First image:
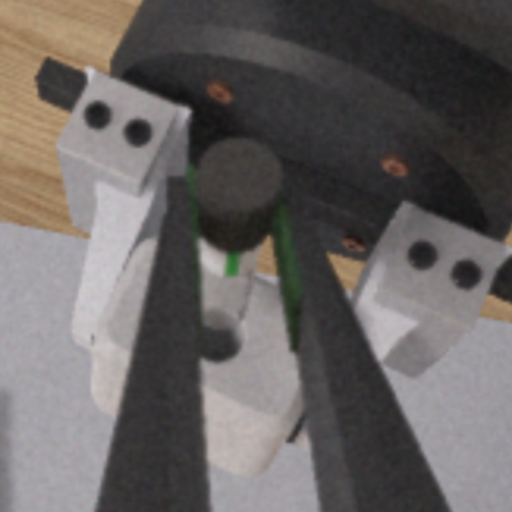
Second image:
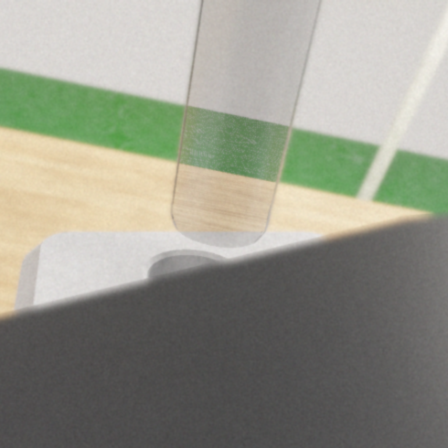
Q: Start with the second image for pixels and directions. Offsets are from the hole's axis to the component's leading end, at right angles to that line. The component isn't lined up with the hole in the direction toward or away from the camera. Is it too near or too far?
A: Too near

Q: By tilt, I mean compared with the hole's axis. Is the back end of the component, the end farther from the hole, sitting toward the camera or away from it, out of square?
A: Away from it

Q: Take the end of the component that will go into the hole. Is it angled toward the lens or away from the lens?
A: Toward the lens

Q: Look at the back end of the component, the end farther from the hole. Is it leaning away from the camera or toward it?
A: Away

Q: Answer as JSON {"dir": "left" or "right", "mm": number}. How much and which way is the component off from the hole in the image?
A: {"dir": "right", "mm": 1.6}

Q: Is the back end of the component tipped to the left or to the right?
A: right

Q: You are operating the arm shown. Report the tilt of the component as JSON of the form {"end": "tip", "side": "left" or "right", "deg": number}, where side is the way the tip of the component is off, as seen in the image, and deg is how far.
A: {"end": "tip", "side": "left", "deg": 3}

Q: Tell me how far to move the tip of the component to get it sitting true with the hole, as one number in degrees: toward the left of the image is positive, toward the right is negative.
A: -3°
